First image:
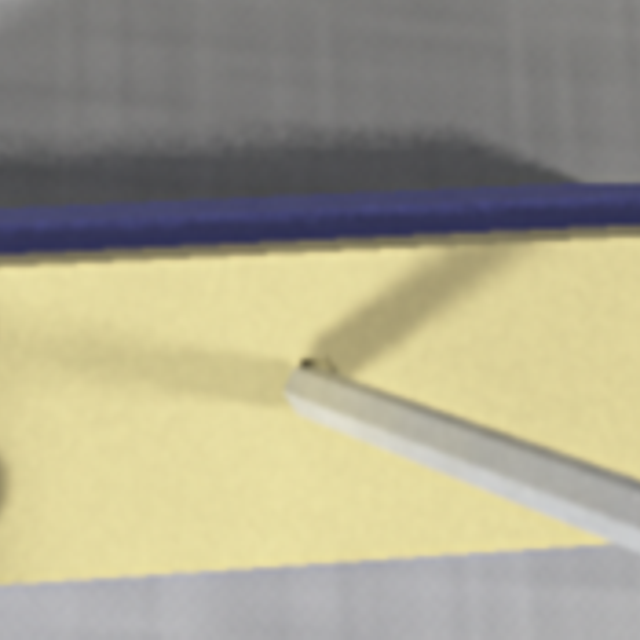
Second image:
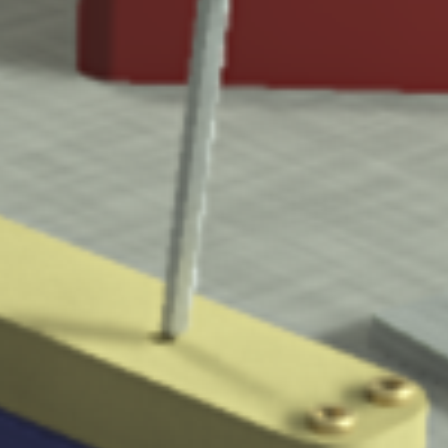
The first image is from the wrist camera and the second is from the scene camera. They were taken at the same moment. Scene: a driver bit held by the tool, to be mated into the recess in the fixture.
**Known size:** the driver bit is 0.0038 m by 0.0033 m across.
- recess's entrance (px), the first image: x=318, y=384
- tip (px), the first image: x=306, y=390
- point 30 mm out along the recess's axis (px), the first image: x=620, y=448
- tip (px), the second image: x=174, y=330
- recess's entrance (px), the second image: x=160, y=337
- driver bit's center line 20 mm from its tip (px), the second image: x=192, y=176
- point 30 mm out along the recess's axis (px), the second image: x=169, y=109
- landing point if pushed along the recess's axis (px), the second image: x=173, y=342
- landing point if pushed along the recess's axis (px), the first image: x=293, y=387
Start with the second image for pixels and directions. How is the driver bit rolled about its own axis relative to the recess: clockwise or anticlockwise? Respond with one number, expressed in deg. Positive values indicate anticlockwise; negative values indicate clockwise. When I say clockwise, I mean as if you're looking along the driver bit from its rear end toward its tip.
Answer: -1
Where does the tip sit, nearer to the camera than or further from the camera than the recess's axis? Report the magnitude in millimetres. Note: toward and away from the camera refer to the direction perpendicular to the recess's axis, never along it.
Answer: 1.2 mm nearer
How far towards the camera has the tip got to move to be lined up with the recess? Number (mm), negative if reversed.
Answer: -1.2
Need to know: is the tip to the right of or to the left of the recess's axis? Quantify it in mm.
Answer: 1.6 mm right
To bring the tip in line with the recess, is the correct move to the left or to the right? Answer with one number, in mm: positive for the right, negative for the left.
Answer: -1.6
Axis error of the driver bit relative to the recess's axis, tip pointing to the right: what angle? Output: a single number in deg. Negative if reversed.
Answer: -4
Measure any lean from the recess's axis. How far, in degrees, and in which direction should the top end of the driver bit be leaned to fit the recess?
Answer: 4° to the left
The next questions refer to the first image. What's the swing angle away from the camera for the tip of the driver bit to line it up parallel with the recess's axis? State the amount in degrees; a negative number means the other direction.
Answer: -1
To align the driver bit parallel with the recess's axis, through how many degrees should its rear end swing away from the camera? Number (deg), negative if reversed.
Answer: 1
